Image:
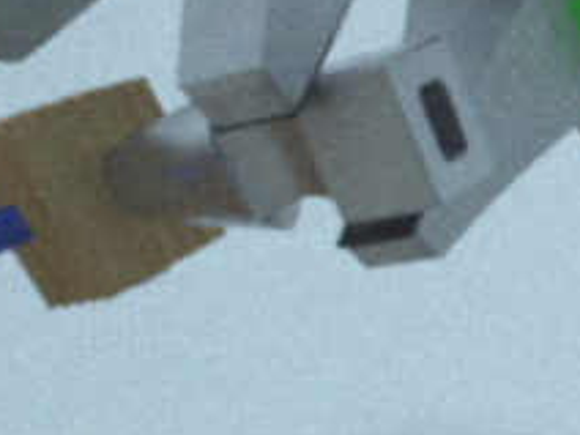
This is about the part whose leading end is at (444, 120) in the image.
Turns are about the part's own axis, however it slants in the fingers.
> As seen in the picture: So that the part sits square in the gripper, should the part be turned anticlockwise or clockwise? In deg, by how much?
Anticlockwise, 28.3°
